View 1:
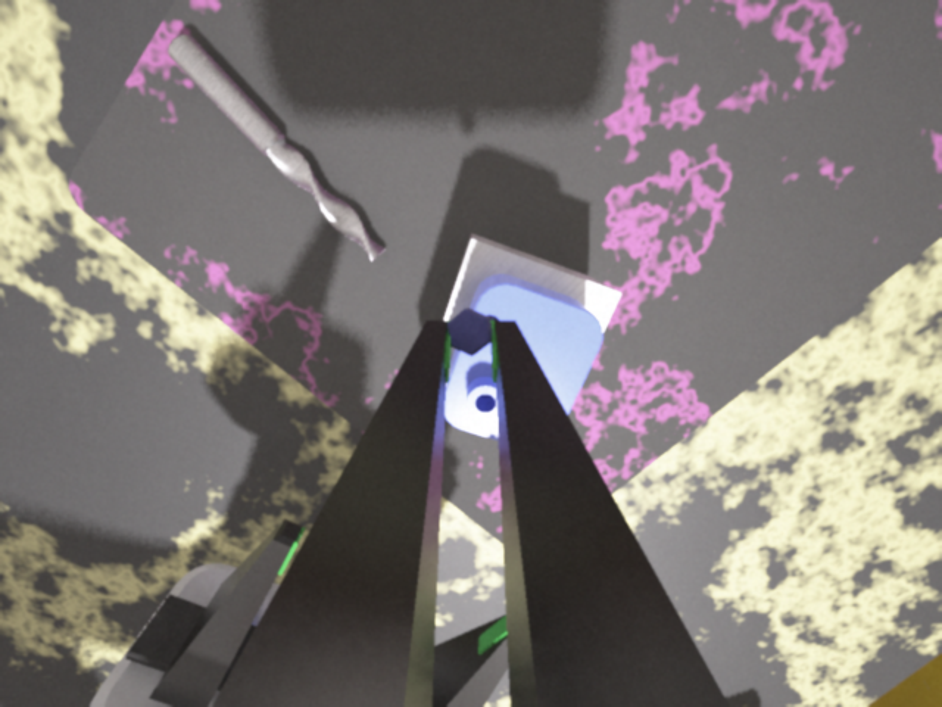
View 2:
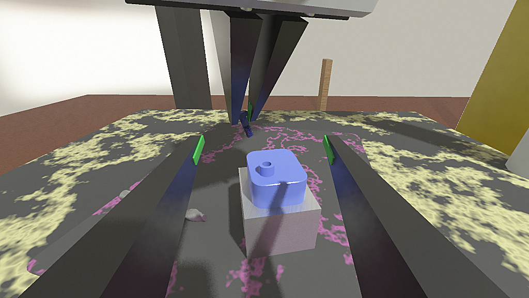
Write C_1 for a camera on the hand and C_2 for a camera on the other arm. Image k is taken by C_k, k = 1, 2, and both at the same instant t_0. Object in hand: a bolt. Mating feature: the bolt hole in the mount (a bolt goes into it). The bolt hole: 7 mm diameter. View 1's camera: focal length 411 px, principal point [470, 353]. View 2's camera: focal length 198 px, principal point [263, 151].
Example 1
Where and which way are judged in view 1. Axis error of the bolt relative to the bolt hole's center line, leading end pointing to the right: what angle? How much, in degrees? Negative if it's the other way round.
15
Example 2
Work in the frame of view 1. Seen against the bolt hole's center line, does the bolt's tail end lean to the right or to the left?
Left
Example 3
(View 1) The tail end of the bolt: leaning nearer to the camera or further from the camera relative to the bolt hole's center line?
Nearer
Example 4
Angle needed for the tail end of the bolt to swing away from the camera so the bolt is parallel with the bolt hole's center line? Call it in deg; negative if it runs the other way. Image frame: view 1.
12
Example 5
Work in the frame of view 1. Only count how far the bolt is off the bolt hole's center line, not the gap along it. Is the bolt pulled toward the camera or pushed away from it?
pulled
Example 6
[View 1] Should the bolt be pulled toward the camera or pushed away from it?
pushed
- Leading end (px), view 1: [490, 325]
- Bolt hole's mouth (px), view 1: [485, 403]
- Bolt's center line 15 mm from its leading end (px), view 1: [475, 330]
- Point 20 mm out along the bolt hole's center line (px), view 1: [487, 435]
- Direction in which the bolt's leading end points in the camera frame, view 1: [0.28, -0.14, 0.95]
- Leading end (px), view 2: [250, 136]
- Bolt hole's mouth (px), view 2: [266, 163]
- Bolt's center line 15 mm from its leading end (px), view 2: [243, 120]
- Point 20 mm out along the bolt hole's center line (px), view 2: [266, 139]
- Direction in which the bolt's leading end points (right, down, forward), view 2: [0.33, 0.84, 0.43]
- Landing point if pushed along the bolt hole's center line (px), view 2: [250, 148]
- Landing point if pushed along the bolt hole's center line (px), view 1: [489, 315]
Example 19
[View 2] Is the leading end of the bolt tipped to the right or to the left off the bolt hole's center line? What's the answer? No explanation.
Right
